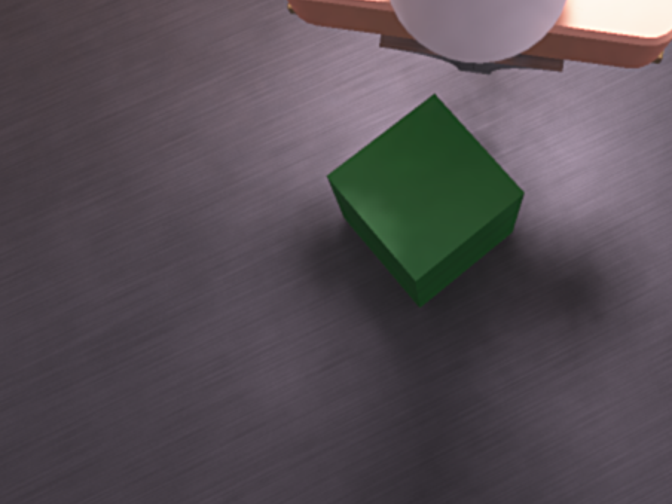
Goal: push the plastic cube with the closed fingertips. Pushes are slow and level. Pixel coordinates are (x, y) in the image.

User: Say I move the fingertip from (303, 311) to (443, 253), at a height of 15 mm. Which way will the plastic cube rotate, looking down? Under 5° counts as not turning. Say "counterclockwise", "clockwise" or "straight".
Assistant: counterclockwise
